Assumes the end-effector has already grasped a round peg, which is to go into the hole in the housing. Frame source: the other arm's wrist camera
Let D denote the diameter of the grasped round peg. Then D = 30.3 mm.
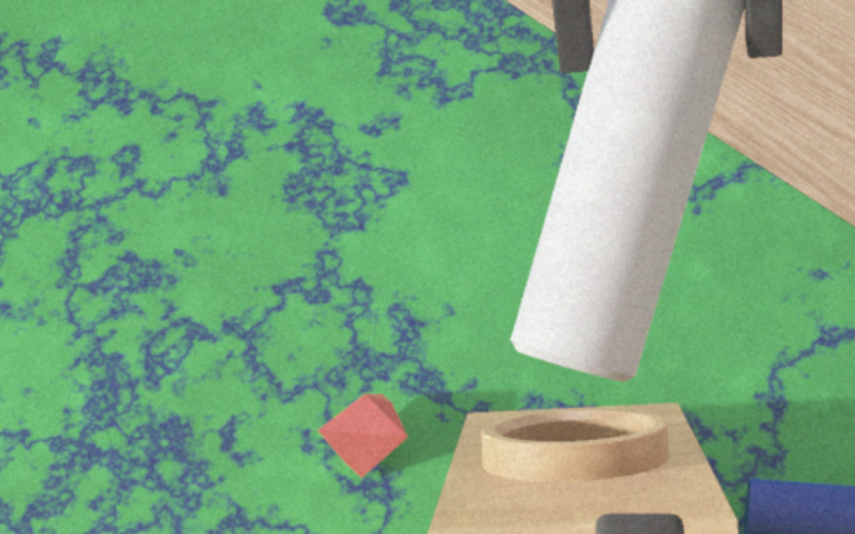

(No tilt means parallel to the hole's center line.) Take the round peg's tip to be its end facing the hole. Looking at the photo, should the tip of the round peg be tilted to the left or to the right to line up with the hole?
To the right.
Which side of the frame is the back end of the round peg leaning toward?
Right
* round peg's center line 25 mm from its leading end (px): (601,262)
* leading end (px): (570,366)
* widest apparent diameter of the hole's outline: 144 px
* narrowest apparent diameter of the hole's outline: 27 px
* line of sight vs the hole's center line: 79°
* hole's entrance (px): (574,425)
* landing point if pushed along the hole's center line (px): (573,427)
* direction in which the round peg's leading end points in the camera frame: [-0.28, 0.96, 0.09]
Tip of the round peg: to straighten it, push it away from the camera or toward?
Away
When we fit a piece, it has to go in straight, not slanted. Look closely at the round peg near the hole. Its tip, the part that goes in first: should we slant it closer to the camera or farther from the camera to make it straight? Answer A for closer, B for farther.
B
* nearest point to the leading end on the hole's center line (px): (571,364)
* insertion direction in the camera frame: [0.05, 0.98, 0.21]
